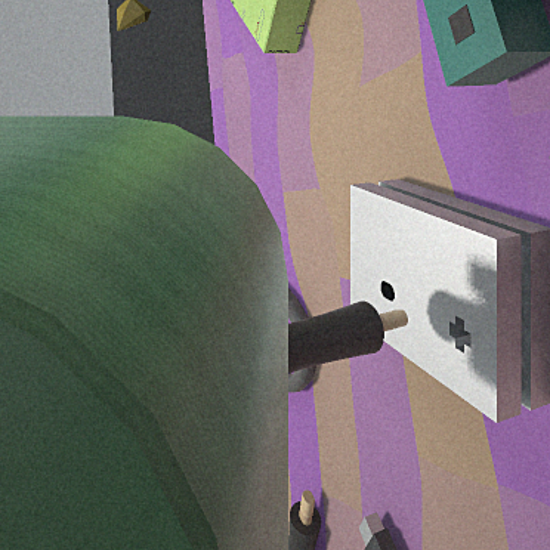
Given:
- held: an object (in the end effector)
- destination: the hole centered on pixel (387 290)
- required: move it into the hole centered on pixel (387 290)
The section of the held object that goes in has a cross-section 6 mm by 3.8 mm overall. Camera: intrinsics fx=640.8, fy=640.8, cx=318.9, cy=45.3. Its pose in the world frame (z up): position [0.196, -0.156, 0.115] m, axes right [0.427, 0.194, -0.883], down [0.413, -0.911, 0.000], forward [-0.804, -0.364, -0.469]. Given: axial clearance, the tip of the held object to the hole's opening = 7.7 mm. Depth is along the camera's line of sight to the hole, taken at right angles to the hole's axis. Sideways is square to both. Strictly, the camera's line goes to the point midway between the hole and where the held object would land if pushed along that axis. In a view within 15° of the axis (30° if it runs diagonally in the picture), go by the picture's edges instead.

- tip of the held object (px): (400, 317)
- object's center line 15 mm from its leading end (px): (348, 331)
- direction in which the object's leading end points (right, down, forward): [0.86, 0.00, 0.51]
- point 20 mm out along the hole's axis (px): (322, 304)
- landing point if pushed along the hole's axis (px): (426, 311)
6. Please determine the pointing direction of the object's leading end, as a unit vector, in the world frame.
[-0.04, -0.02, -1.00]
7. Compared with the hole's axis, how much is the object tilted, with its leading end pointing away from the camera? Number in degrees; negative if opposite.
+2
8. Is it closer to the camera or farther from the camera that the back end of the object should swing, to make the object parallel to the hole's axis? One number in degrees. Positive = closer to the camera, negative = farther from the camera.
-2
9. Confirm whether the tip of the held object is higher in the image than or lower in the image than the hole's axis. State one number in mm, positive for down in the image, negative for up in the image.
+6.8
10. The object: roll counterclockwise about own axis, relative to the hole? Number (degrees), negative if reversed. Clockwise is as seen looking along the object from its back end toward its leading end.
+21
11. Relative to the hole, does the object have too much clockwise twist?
No.
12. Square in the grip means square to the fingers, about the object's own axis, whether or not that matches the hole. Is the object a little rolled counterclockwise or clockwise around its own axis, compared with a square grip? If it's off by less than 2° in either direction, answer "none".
counterclockwise
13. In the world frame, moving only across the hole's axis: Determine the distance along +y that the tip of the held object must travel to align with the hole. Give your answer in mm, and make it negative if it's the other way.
-7.8
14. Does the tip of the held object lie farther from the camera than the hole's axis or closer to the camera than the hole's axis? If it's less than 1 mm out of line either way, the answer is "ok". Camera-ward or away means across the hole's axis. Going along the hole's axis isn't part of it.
closer
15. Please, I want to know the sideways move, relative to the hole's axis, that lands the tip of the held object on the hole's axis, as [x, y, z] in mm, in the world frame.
[-15.3, -7.8, 0.0]
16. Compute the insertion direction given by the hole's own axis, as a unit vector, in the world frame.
[0.00, 0.00, -1.00]
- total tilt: 2°
